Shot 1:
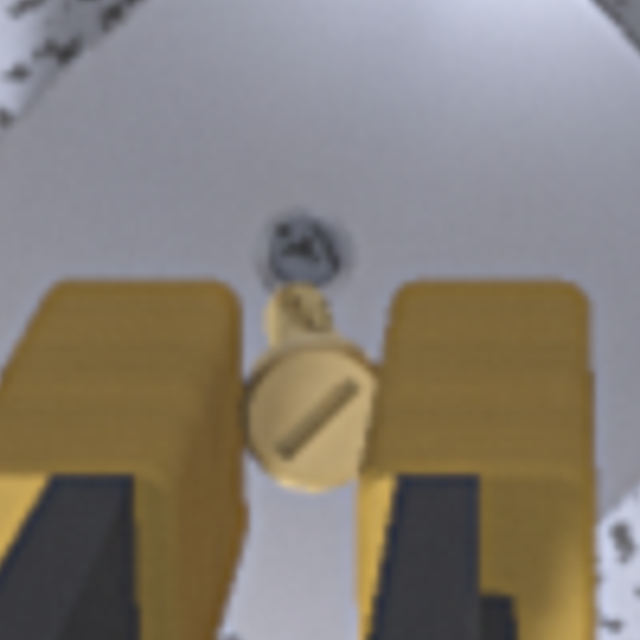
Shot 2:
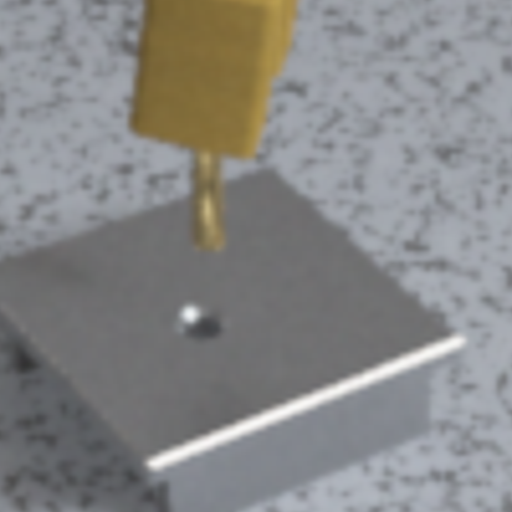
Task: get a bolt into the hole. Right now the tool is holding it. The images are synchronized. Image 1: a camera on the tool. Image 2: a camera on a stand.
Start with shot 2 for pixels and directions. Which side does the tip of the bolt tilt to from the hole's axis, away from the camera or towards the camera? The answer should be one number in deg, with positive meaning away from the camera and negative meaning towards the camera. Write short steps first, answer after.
Tip at (208, 244)
10 mm back along its center line: (207, 170)
If it were straight, that would be at (206, 177)
The difference has a component of 6.8 px away from the camera
At about 4.74 px/mm, that's 6.8 / 4.74 = 1.4 mm
Its rear end leans asin(1.4 / 10) = 8° that way, so its tip points towards the camera
=> -8

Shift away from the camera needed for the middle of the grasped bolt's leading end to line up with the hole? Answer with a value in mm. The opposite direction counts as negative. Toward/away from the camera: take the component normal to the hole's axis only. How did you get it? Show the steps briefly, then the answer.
Shot 2: tip at (208, 244), hole at (201, 323)
Shot 1: tip at (297, 314), hole at (304, 256)
Let g be the gap along the axis, d the offset away from shot 2's camera, and s the offset to the right in shot 2
s ≈ 1.2 mm
In shot 2 it looks 9.7 mm out along the axis: 0.79 g + 0.61 d = 9.7
In shot 1 it looks 3.3 mm out along the axis: 0.23 g - 0.61 d + 0.76 s = 3.3
Solving: g = 11.9 mm, d = 0.6 mm
=> -0.6

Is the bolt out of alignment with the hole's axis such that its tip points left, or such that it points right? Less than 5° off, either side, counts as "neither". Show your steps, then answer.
Tip at (208, 244)
10 mm back along its center line: (207, 170)
If it were straight, that would be at (206, 177)
The difference has a component of 1.3 px right
At about 8.29 px/mm, that's 1.3 / 8.29 = 0.2 mm
Its rear end leans asin(0.2 / 10) = 1° that way, so its tip points left
=> neither

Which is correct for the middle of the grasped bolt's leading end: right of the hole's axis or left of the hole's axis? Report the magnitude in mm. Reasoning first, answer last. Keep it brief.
Tip at (208, 244), hole at (201, 323)
Gap along the axis ≈ 11.8 mm
Pushed straight in, it lands at (211, 320)
Its miss has a component of 10.0 px right
Scale that way ≈ 7.99 px/mm
Offset = 10.0 / 7.99 = 1.3 mm
=> Right, 1.3 mm
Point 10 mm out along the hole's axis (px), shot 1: (287, 289)
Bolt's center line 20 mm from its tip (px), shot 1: (313, 396)
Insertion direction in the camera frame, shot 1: [0.01, -0.06, 1.00]
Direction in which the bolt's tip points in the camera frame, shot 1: [-0.13, -0.04, 0.99]
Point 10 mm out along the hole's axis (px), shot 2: (199, 259)
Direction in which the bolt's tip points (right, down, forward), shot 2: [-0.05, 0.83, 0.55]
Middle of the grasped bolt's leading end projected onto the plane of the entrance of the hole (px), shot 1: (317, 272)

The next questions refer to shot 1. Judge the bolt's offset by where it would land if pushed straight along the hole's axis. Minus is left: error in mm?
0.8 mm

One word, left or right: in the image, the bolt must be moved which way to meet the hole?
left
